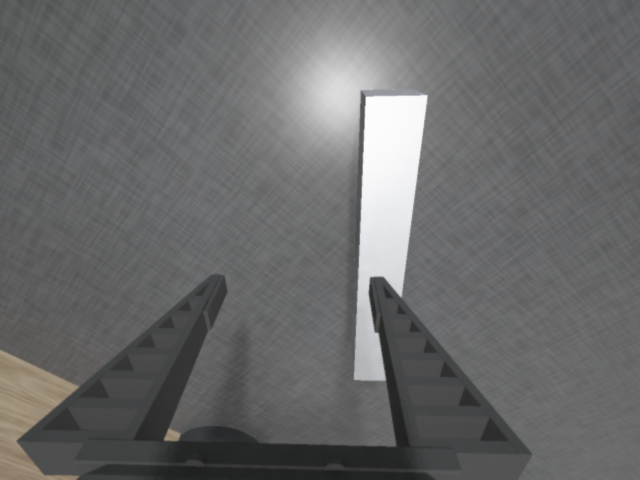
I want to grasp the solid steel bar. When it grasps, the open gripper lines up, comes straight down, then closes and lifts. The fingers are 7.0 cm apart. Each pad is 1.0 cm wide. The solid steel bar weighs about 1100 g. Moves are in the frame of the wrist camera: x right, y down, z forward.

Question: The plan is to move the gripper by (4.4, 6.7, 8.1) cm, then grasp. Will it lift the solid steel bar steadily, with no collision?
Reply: No.

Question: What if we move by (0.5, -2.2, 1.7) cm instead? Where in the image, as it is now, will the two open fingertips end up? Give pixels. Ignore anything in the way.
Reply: (244, 237) and (373, 239)

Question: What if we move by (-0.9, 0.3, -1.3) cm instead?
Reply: (198, 292) and (353, 295)

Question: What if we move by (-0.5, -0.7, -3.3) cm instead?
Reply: (190, 276) and (369, 279)
